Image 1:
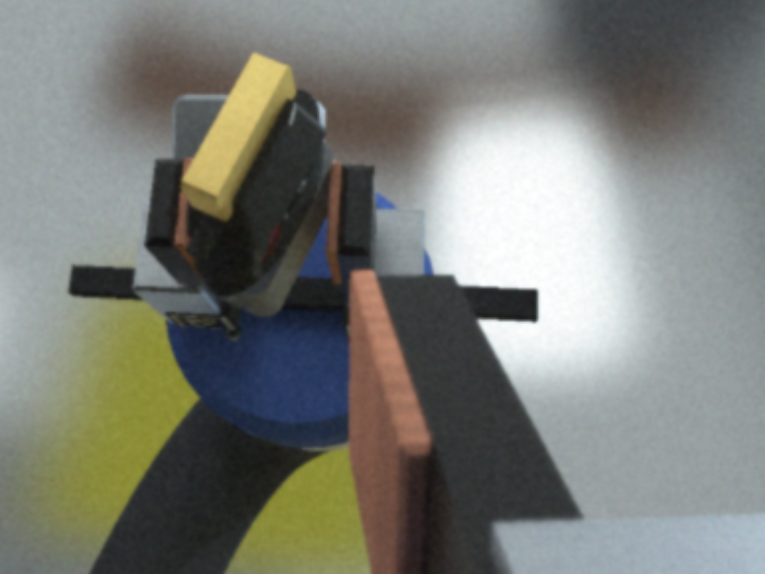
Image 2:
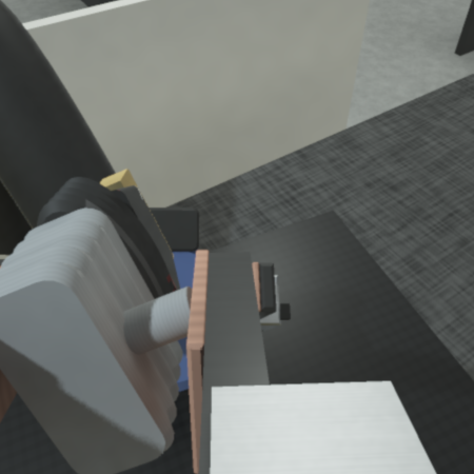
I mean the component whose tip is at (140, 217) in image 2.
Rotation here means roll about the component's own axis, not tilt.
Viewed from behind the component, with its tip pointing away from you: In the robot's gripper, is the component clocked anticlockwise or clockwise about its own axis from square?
anticlockwise
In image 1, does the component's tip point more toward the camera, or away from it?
toward
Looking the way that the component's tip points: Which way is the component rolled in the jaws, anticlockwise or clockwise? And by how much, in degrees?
22 degrees anticlockwise
